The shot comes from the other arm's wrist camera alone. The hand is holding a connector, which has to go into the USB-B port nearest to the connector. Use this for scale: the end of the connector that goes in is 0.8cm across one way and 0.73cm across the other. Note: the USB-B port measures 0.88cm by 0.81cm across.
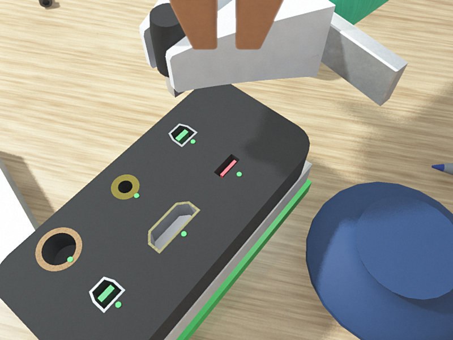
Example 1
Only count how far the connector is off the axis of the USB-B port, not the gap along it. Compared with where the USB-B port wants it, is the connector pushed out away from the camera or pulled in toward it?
Pushed out

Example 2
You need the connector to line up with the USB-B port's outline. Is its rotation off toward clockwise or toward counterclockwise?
It's off toward clockwise.

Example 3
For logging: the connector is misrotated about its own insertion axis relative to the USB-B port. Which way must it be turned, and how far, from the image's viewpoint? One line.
counterclockwise 10 degrees

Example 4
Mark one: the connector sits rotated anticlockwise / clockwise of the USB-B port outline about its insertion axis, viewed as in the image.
clockwise

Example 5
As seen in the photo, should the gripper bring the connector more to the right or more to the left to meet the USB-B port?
It should bring it more to the left.

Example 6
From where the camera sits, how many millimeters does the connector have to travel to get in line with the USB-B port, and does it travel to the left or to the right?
1.0 mm, to the left

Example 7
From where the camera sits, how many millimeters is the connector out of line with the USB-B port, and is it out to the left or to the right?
1.0 mm, to the right
